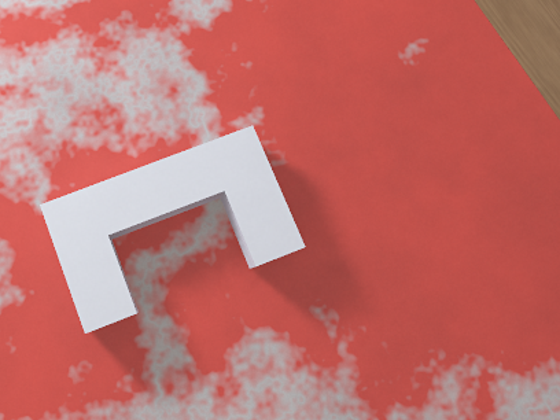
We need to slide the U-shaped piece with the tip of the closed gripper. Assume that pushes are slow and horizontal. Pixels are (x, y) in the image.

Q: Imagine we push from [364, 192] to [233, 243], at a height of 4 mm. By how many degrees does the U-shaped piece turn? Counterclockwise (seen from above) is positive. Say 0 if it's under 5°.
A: -8
